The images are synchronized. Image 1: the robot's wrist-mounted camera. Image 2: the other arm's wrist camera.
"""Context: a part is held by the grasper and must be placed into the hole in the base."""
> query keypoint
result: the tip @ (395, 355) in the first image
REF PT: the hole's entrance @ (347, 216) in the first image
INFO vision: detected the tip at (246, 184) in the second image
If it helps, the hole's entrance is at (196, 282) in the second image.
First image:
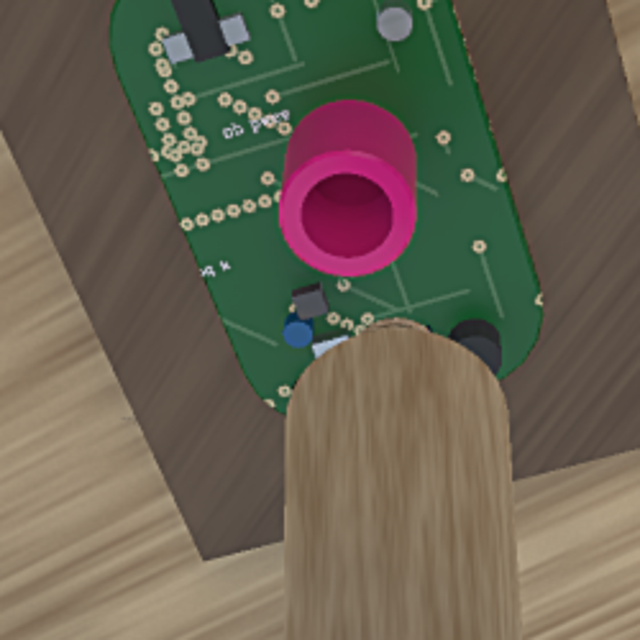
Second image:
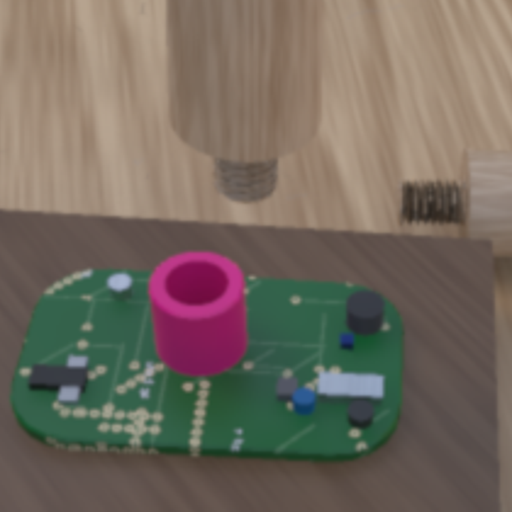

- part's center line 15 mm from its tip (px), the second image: (245, 107)
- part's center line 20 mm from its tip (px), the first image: (398, 459)
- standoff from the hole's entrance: 0.020 m
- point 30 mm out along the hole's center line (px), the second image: (184, 142)

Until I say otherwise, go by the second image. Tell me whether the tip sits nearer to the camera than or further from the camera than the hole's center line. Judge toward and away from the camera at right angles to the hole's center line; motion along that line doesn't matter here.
further

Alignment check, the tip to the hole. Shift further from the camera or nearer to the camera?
nearer
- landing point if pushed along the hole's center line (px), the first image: (397, 271)

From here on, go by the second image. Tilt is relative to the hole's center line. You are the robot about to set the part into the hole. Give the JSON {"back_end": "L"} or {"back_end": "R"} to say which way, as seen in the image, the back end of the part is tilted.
{"back_end": "R"}

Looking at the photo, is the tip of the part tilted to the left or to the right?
To the left.

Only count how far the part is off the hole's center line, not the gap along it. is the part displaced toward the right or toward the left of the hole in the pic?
toward the right
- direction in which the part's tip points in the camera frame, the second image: [-0.11, 0.68, 0.72]
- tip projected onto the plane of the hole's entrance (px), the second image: (249, 272)
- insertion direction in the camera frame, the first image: [0.00, -0.58, 0.81]
